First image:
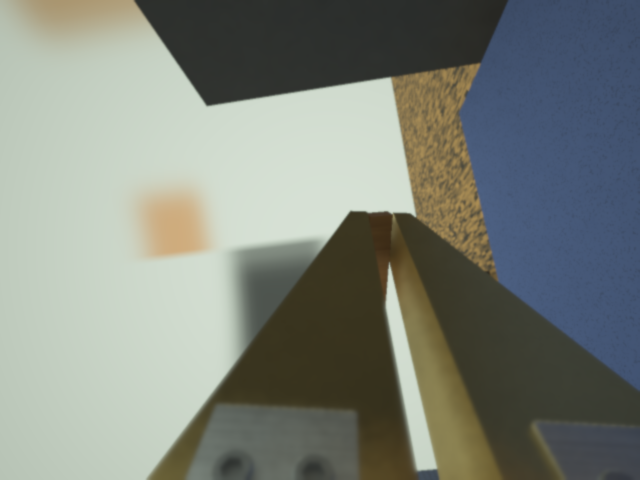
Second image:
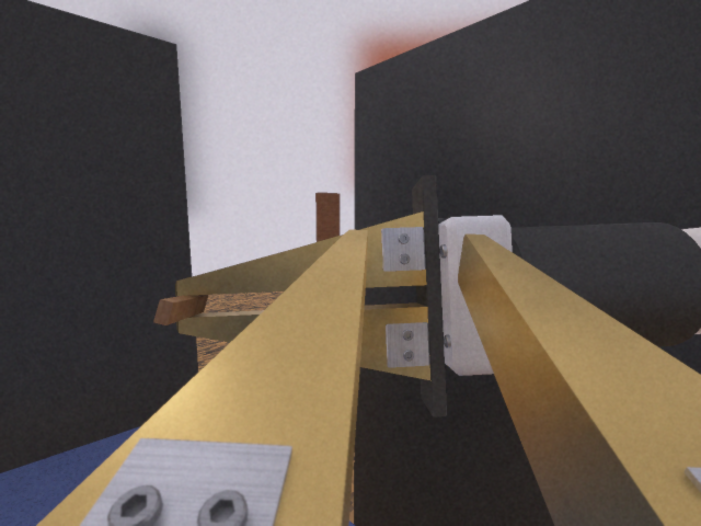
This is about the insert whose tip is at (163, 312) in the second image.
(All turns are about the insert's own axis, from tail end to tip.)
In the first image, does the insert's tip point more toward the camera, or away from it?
away
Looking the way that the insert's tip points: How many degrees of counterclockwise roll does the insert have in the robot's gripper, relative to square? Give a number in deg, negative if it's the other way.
18
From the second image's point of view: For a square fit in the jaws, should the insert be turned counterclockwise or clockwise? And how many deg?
18 degrees counterclockwise
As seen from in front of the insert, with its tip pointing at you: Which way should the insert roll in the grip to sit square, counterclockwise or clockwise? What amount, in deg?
18 degrees counterclockwise
